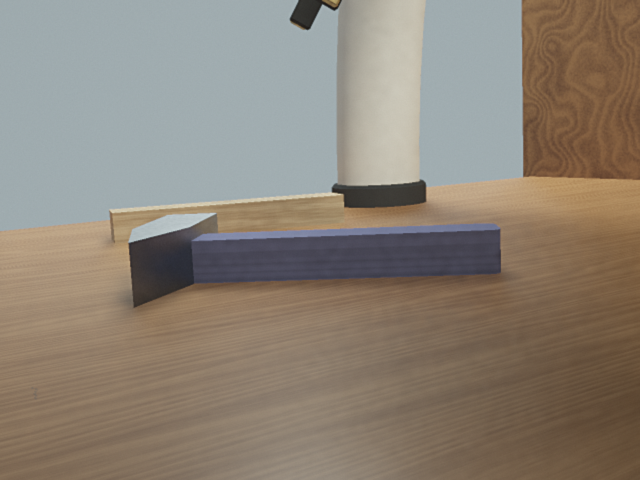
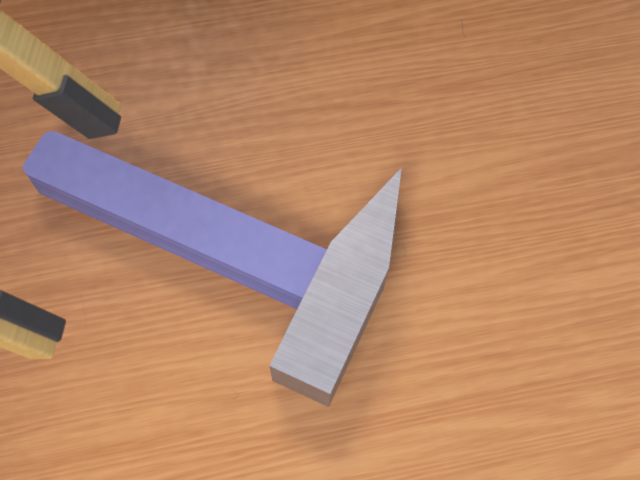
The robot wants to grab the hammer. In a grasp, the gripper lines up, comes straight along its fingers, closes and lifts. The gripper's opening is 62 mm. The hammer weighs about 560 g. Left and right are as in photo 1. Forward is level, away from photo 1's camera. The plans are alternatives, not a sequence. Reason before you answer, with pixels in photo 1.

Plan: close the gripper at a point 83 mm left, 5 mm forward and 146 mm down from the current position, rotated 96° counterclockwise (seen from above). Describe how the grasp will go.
Open fingertips: (124, 291) and (233, 279)
Their height above the table: -13 mm
Way in: a finger hits the table at (237, 253).
Answer: A finger hits the table on the way in.

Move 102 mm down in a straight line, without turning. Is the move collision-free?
Path of the gripper's tip: (311, 15) to (320, 203)
Height above the table: 132 mm to 30 mm
Nothing is in the way.
Answer: Yes.
